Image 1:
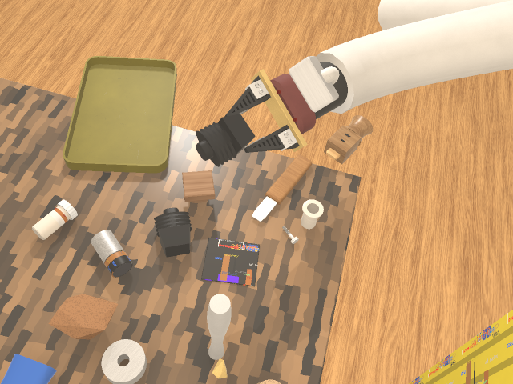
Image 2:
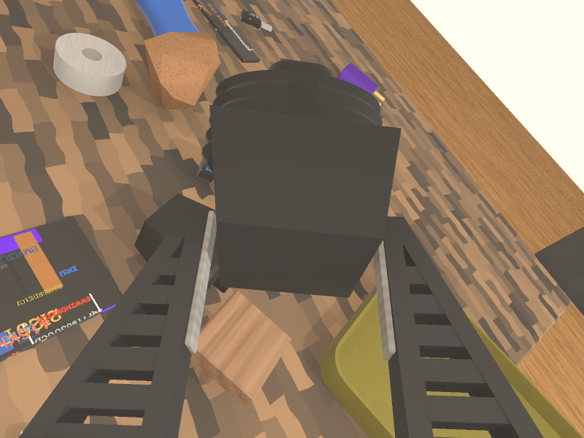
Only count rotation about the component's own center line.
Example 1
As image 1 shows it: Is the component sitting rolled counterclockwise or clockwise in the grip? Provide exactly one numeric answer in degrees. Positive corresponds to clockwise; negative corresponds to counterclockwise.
-6

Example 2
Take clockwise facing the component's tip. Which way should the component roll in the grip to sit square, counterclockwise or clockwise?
Clockwise

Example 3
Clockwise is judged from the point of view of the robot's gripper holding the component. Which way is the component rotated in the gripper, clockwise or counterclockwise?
Clockwise
